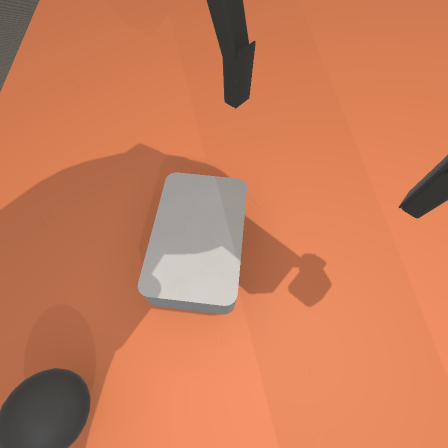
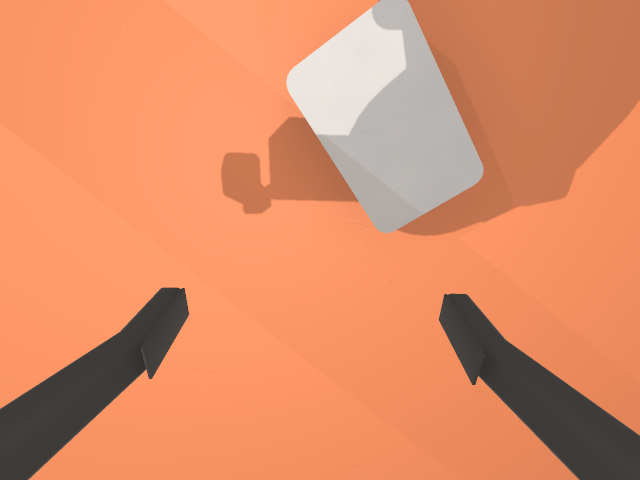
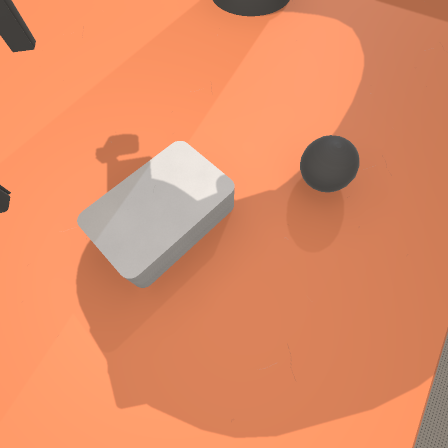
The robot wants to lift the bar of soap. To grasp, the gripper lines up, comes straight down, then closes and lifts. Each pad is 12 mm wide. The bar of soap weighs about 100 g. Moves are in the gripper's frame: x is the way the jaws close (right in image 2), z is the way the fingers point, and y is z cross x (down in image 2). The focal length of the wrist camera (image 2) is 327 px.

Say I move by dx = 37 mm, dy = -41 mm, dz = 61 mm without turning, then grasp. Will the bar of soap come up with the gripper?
Yes

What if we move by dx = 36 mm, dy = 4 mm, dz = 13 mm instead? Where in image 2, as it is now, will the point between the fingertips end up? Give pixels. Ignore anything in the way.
(403, 296)

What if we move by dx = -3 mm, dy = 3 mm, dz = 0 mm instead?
(307, 310)

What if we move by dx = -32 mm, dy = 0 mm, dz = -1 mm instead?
(228, 303)

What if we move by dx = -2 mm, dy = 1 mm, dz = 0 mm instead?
(310, 306)
